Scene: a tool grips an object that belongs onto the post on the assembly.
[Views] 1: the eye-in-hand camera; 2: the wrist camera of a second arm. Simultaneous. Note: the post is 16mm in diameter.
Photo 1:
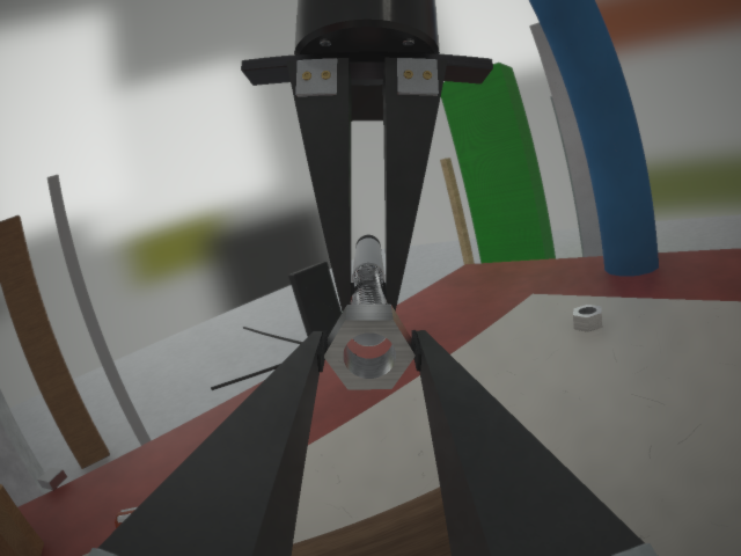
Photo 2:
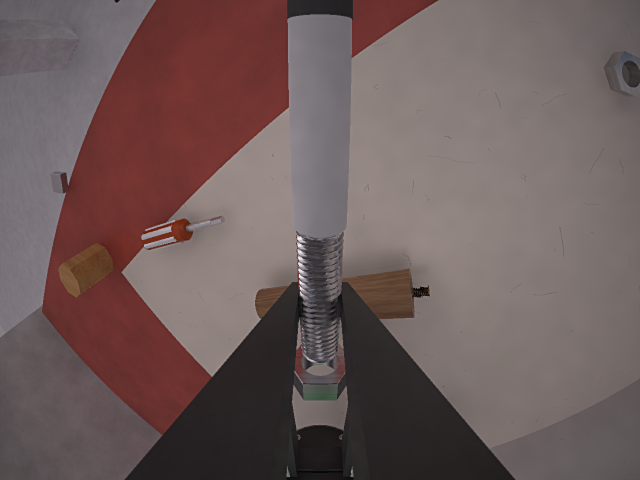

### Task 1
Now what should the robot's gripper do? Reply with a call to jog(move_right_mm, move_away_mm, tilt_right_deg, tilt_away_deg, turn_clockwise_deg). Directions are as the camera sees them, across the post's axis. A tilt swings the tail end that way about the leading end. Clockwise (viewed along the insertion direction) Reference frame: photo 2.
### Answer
jog(-0.1, 0.0, 0, 0, 0)
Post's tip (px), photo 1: [368, 328]
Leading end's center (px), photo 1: [369, 337]
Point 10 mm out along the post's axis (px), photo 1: [368, 341]
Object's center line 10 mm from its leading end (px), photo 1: [369, 351]
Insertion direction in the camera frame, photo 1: [-0.01, -0.30, 0.95]
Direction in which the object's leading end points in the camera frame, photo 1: [-0.01, -0.30, 0.95]
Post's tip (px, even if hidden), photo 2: [319, 350]
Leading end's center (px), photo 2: [320, 360]
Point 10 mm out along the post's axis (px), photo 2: [319, 364]
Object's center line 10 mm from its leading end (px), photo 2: [320, 373]
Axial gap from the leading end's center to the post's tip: 7 mm
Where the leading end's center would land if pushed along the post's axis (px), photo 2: [320, 350]
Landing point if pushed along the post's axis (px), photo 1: [369, 328]
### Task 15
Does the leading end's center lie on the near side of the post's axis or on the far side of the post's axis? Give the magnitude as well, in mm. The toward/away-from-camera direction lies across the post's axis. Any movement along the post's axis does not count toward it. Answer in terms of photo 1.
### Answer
0 mm
